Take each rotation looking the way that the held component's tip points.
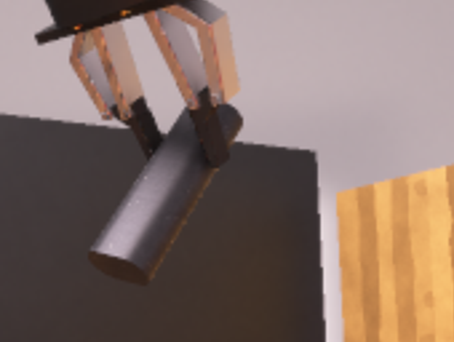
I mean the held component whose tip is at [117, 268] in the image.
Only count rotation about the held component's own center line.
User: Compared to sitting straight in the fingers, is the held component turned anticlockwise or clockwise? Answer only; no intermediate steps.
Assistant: anticlockwise

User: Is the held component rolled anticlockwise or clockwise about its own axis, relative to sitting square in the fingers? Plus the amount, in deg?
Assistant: anticlockwise, 14°

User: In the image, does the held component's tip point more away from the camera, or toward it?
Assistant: toward
